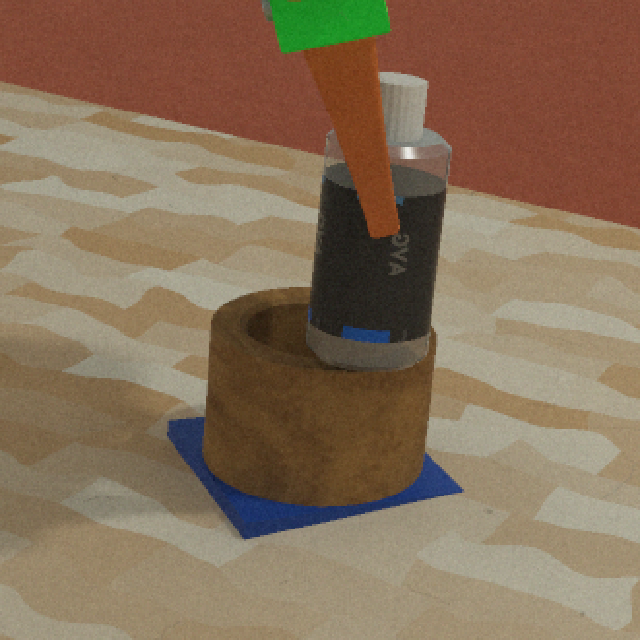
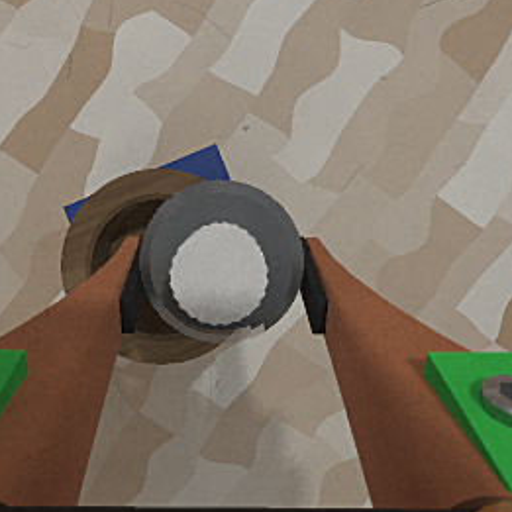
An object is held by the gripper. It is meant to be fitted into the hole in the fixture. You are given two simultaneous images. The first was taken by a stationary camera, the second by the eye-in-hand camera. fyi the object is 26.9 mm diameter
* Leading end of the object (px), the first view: [366, 353]
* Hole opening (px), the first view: [326, 326]
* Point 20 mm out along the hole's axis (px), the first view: [333, 245]
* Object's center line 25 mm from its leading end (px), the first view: [377, 247]
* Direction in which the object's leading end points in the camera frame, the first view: [-0.15, 0.95, 0.28]
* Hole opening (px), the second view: [159, 268]
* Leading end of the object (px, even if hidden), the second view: [226, 235]
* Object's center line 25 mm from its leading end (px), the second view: [224, 246]
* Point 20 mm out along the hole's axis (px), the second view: [149, 282]
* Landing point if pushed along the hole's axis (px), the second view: [226, 235]
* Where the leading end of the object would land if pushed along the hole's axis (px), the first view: [365, 358]
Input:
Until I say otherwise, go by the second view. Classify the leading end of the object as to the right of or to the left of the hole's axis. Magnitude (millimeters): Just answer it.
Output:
17.3 mm right
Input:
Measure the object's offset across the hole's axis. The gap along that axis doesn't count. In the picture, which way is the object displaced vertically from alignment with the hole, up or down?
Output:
Up
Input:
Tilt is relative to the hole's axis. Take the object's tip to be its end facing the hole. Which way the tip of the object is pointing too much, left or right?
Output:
It points too much to the right.
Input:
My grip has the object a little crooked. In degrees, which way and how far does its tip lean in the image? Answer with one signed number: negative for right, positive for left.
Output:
-2°
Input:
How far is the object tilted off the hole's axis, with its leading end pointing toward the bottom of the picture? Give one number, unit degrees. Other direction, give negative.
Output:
0
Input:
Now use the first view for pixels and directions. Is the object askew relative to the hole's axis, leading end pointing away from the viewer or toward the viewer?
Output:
Toward
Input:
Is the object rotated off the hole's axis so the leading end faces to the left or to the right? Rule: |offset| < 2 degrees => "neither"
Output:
neither
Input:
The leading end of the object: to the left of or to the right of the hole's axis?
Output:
Right
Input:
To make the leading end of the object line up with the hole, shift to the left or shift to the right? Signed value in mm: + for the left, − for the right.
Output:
9.5
